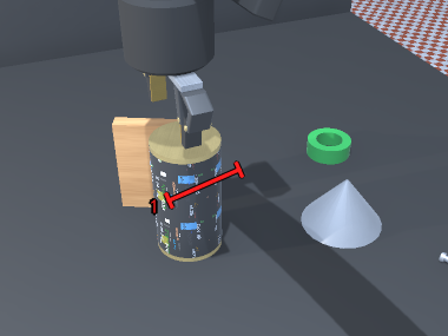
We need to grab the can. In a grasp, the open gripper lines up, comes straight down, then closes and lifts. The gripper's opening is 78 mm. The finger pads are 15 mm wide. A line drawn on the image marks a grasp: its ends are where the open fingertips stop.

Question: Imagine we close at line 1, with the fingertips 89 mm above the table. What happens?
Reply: It slips out as the fingers close.
